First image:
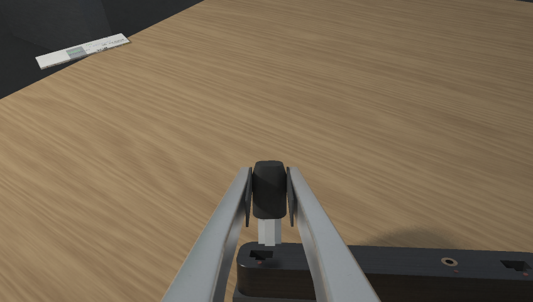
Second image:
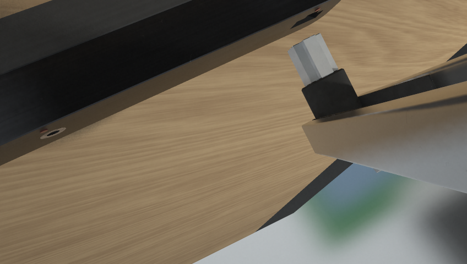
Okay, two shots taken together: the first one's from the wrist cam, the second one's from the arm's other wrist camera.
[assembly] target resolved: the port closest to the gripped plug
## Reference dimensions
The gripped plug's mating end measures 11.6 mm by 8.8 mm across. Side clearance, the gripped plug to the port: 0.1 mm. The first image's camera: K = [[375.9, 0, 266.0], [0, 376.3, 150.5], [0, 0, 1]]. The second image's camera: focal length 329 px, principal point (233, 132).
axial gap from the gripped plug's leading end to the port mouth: 6.7 mm
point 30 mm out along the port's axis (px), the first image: (260, 200)
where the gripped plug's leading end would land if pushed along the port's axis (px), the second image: (295, 25)
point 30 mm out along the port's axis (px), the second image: (343, 92)
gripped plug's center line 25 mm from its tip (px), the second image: (333, 102)
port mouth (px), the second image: (306, 19)
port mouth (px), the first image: (261, 253)
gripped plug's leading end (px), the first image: (269, 240)
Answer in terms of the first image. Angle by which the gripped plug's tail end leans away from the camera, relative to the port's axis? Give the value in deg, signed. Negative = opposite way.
0
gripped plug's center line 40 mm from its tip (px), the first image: (269, 167)
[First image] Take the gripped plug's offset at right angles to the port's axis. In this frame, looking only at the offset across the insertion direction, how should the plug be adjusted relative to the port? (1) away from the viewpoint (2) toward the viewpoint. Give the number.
2
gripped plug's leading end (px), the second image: (303, 42)
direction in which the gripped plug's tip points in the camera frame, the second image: [-0.45, -0.89, -0.02]
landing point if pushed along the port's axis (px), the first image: (269, 252)
